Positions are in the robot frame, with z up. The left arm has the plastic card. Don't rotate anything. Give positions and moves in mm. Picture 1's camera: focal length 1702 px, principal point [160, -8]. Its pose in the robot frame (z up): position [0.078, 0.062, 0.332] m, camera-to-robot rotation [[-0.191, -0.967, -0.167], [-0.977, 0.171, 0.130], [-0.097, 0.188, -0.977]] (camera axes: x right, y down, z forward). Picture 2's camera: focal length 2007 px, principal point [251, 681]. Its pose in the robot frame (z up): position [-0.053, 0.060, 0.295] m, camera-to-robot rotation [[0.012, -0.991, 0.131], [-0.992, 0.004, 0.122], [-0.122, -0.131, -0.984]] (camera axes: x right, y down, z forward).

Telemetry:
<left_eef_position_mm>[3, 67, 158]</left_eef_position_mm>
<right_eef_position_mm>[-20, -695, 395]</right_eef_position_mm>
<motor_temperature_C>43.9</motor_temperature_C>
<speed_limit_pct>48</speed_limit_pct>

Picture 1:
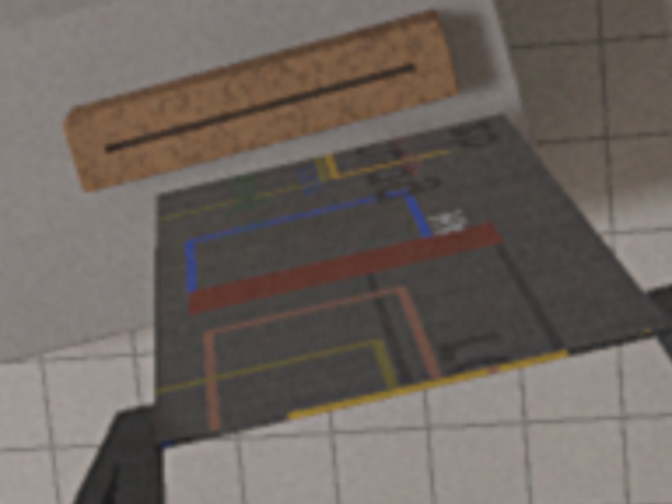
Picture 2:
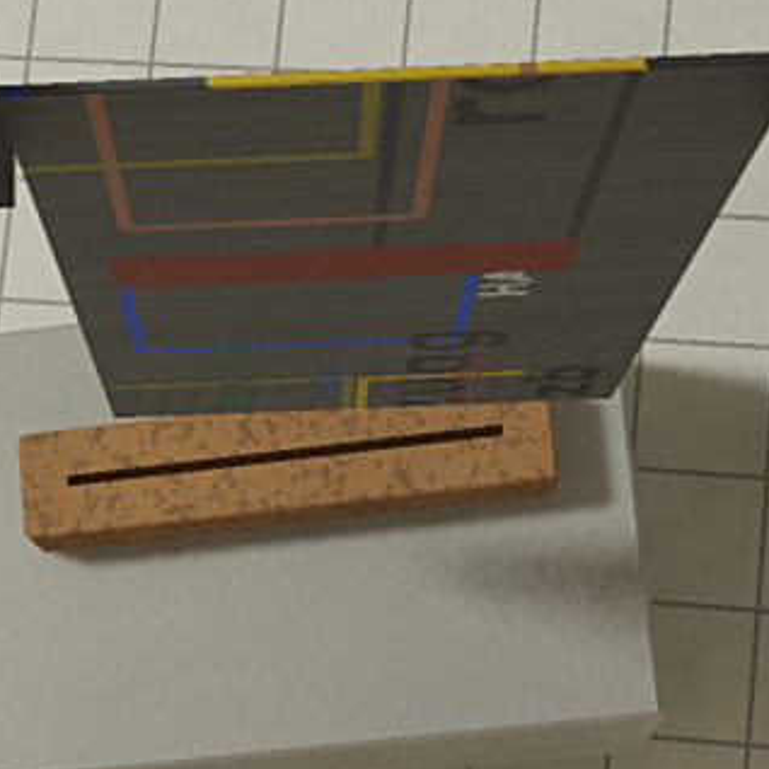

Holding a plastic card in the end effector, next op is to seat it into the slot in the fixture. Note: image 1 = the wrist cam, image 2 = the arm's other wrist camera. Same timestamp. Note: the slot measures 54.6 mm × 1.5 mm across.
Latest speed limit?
48%
